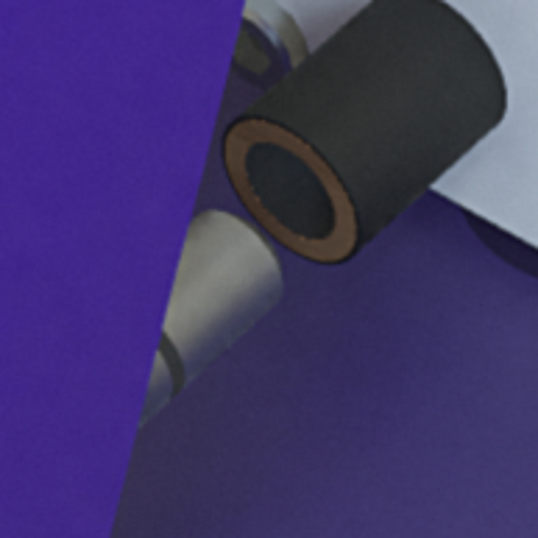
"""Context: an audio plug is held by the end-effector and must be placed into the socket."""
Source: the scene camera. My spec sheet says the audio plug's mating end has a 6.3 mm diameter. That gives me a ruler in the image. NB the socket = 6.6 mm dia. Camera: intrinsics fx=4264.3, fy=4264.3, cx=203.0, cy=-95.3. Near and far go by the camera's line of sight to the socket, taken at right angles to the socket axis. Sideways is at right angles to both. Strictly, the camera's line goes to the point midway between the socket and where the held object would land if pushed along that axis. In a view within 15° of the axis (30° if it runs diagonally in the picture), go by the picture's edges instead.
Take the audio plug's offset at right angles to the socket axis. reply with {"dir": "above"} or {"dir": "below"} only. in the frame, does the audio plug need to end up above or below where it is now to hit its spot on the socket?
{"dir": "above"}
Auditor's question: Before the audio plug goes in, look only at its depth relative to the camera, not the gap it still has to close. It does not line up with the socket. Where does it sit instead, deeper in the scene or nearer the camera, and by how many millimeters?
Nearer the camera, 1.4 mm
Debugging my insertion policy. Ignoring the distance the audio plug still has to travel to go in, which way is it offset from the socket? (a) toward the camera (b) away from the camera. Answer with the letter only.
a
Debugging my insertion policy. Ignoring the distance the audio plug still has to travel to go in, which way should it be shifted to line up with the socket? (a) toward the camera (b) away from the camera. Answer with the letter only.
b
